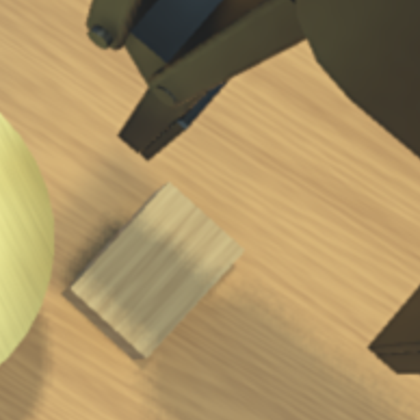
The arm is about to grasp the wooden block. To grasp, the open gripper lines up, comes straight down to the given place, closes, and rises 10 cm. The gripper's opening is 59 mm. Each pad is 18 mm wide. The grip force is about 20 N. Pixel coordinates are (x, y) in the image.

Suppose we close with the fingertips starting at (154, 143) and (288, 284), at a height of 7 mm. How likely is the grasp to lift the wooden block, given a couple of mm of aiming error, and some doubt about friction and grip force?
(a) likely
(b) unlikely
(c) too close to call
c
